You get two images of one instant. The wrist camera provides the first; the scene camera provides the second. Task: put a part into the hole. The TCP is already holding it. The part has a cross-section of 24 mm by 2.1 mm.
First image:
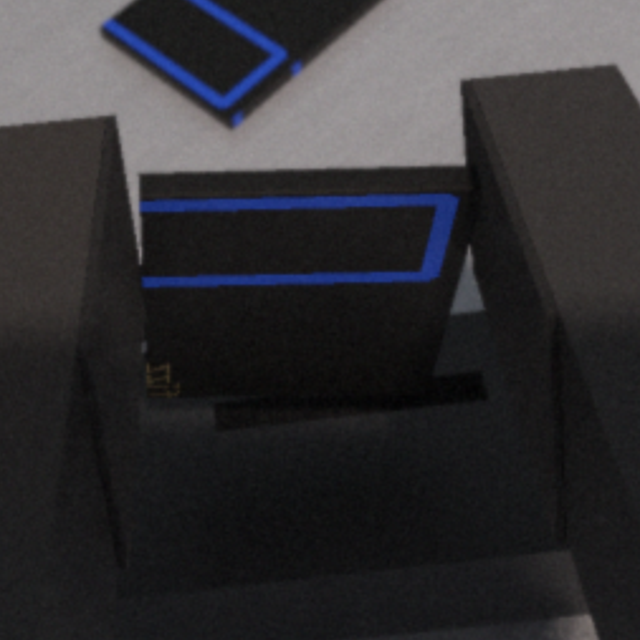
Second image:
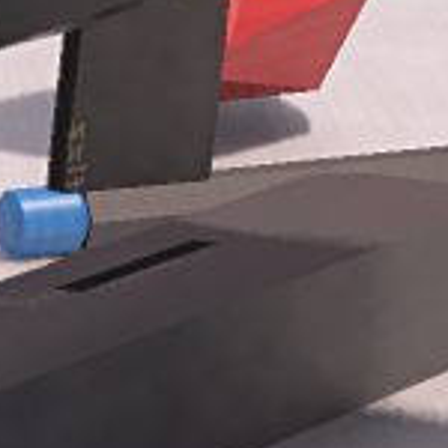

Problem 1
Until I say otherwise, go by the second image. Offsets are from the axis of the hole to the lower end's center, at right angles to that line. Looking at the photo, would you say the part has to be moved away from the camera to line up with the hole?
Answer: Yes
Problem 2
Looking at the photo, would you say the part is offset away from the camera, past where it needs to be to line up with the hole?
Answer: No
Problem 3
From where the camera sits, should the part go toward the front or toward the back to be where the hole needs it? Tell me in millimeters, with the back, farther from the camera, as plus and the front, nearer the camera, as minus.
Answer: +6.0 mm
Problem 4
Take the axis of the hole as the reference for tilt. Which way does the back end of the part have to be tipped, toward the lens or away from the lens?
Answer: Toward the lens
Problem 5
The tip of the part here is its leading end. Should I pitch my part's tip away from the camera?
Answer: Yes.
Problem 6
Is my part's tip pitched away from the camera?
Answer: No.
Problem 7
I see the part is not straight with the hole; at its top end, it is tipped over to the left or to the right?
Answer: It is tipped to the right.
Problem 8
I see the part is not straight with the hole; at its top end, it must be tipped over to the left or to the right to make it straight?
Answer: It must be tipped to the left.
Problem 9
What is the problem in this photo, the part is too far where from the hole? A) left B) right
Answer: A
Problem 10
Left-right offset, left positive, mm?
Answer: 0.9 mm
